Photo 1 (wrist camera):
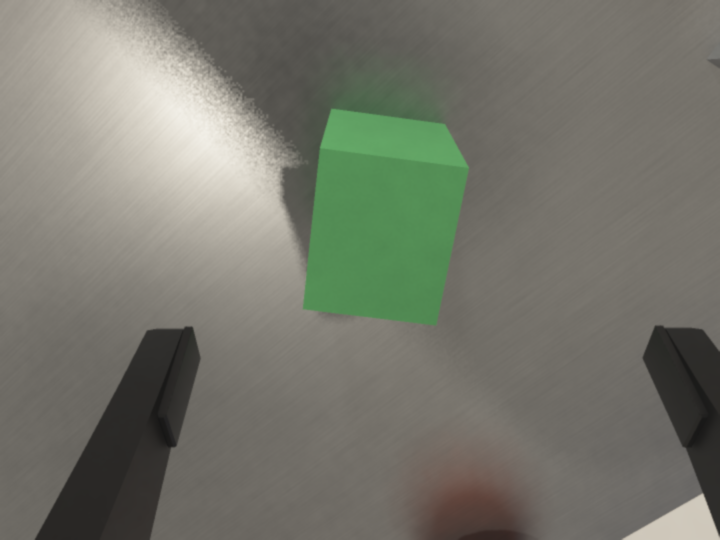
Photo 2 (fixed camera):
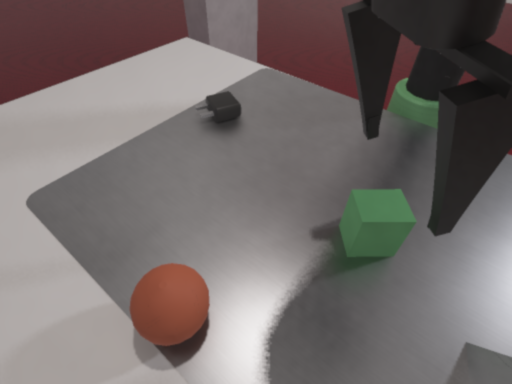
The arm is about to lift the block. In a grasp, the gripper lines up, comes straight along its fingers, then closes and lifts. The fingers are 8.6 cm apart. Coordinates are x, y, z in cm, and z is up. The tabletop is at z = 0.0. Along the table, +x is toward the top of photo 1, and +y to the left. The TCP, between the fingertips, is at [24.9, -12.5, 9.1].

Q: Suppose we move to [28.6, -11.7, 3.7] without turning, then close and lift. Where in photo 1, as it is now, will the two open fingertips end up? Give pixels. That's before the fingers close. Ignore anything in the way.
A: [203, 98] and [554, 96]

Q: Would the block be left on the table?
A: Yes.
